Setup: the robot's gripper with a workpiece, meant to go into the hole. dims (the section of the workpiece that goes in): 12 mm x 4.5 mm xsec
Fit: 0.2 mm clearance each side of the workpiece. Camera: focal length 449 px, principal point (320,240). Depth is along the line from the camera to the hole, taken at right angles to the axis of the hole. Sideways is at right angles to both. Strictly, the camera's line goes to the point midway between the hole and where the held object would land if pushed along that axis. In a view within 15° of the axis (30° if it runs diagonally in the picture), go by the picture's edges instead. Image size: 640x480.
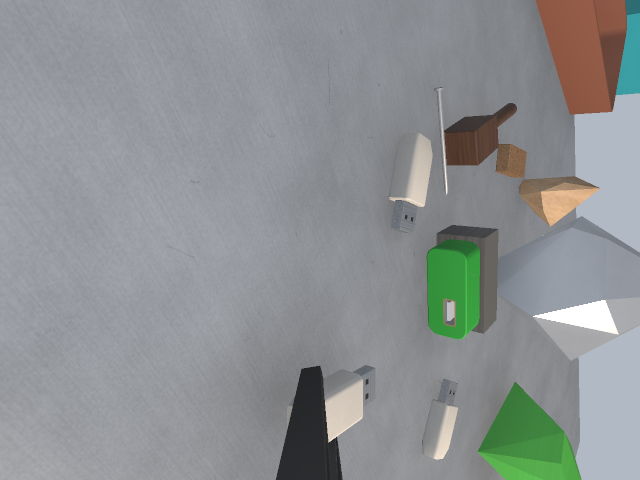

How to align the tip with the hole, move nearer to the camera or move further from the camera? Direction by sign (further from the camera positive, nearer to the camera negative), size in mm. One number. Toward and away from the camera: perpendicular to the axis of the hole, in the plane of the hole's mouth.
-0.1
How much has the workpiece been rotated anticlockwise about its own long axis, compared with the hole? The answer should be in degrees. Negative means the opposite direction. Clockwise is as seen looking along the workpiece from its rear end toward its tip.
2
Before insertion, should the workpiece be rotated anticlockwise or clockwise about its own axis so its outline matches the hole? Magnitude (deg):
Clockwise, 2 degrees
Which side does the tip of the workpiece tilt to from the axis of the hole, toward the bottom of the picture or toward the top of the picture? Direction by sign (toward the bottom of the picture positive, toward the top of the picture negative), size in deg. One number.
6
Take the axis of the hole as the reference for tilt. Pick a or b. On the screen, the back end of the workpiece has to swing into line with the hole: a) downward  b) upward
a
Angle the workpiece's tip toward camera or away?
toward
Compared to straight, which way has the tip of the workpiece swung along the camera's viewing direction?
Away from the camera
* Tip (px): (370,381)
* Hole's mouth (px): (449,312)
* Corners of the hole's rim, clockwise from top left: (444,299), (454,301), (454,325), (444,323)
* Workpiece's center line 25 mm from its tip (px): (328,408)
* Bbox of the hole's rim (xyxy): [444, 299, 454, 325]
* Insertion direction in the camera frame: [0.63, -0.25, 0.73]
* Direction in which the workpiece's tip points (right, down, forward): [0.63, -0.09, 0.77]
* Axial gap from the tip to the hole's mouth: 68.1 mm
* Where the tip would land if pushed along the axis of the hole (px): (449,312)
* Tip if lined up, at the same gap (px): (370,382)
